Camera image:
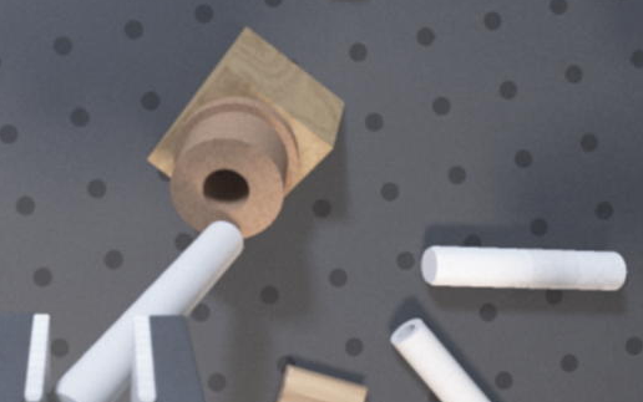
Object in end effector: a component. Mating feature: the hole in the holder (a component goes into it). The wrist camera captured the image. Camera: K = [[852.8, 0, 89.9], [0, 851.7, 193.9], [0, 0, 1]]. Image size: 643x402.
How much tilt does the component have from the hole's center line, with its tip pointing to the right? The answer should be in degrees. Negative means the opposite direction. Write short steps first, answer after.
Tip at [224, 240]
50 mm back along its center line: [116, 358]
If it were straight, that would be at [183, 389]
The difference has a component of 72.7 px to the left
At about 6.07 px/mm, that's 72.7 / 6.07 = 12.0 mm
Its rear end leans asin(12.0 / 50) = 14° that way, so its tip points to the right
Answer: +14
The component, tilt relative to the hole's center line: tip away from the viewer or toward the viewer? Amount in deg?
1° away
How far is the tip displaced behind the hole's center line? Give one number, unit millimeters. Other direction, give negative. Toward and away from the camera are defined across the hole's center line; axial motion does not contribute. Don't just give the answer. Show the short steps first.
Tip at [224, 240], hole at [225, 190]
Gap along the axis ≈ 2.1 mm
Pushed straight in, it lands at [225, 235]
Its miss has a component of 43.6 px away from the viewer
Scale that way ≈ 4.09 px/mm
Offset = 43.6 / 4.09 = 10.7 mm
Answer: +10.7
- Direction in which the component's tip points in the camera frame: [0.48, -0.36, 0.80]
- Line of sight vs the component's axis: 32°
